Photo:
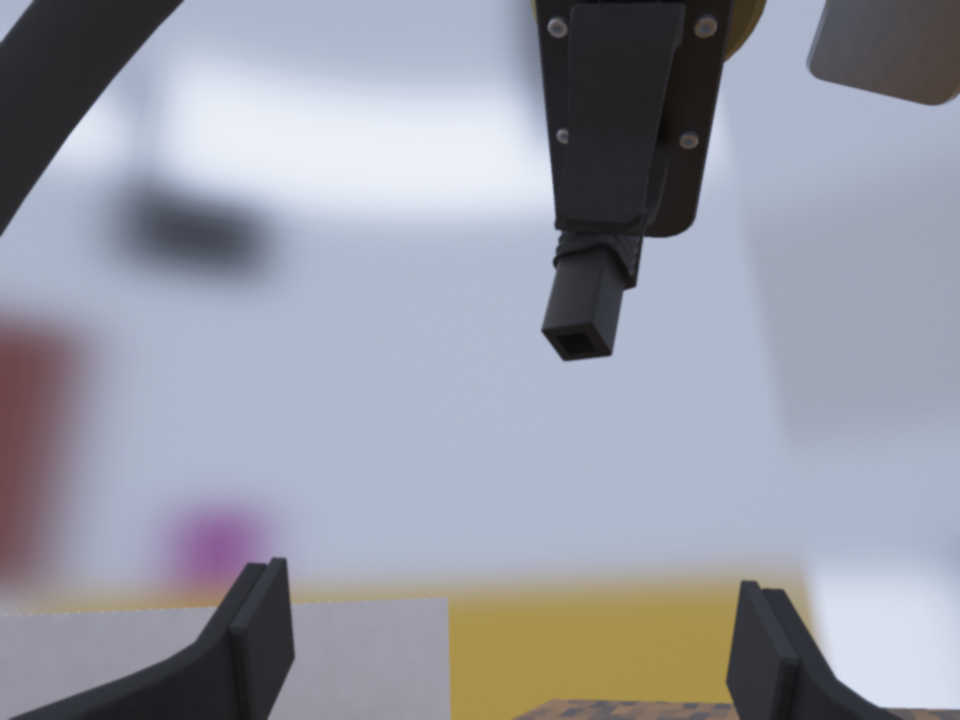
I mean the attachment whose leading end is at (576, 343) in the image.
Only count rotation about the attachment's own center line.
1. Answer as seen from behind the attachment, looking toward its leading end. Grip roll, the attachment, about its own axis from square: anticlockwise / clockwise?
Clockwise
